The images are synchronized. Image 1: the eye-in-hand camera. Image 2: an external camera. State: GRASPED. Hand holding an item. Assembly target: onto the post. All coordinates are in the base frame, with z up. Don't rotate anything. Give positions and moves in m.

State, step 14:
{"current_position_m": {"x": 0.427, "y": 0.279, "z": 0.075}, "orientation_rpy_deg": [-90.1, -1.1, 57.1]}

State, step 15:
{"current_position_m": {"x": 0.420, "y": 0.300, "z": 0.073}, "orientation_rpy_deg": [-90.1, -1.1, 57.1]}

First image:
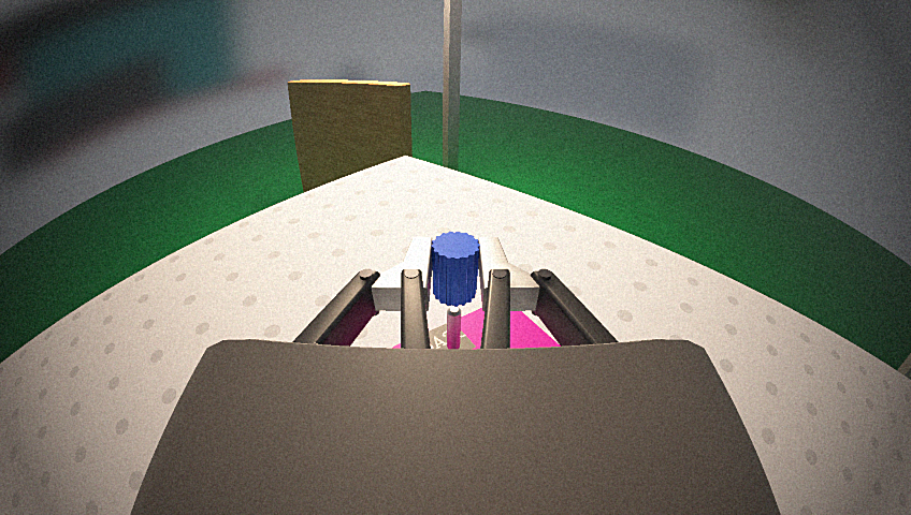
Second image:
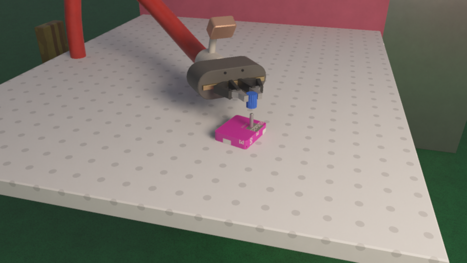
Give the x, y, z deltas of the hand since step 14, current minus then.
{"x": -0.007, "y": 0.021, "z": -0.002}
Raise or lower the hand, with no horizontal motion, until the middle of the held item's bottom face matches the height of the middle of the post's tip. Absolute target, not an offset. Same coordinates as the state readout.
{"x": 0.420, "y": 0.300, "z": 0.061}
